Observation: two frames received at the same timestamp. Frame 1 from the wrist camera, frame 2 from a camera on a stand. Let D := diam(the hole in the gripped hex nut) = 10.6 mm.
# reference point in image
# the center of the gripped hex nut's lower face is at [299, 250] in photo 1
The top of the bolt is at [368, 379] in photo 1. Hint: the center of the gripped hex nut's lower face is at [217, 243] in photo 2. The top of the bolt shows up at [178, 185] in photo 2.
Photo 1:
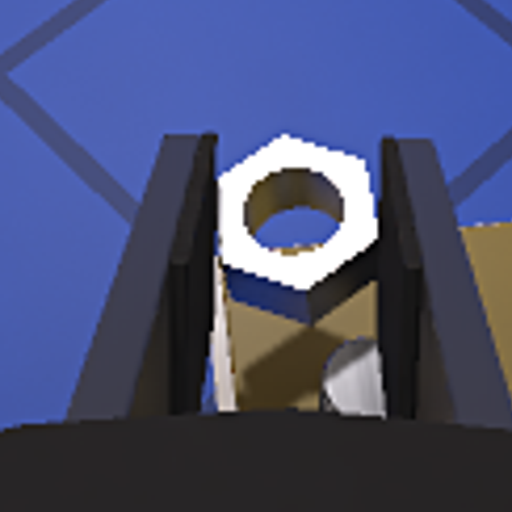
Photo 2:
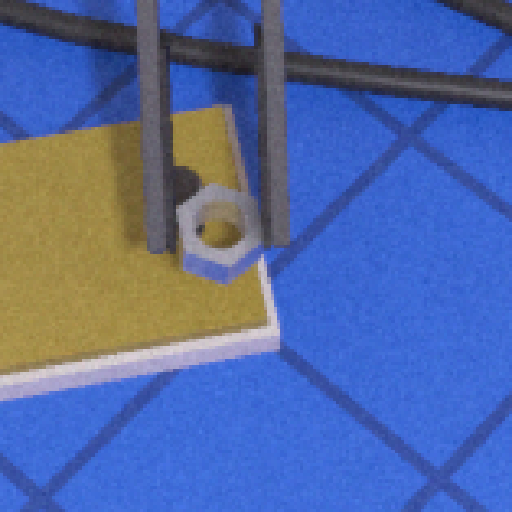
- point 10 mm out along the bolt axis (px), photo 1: [373, 340]
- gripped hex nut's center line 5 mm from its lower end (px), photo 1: [296, 227]
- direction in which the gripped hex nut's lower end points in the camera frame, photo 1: [0.06, 0.56, 0.83]
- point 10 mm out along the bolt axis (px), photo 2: [177, 160]
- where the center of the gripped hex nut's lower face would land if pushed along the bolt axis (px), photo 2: [217, 246]
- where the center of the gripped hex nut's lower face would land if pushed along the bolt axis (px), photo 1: [299, 255]

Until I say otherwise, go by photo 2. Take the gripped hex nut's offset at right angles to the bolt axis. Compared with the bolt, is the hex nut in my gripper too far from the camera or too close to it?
It's too close to the camera.

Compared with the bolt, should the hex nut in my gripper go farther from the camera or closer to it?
It should go farther from the camera.

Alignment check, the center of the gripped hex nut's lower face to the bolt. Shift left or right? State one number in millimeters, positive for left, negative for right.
7.0

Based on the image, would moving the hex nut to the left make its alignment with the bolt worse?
No

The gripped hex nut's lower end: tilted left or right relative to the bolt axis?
left

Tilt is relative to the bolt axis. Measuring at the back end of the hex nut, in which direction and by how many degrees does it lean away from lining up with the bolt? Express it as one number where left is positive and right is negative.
-5°

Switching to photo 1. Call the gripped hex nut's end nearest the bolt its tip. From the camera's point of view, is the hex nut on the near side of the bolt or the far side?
The far side.

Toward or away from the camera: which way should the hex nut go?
Toward the camera
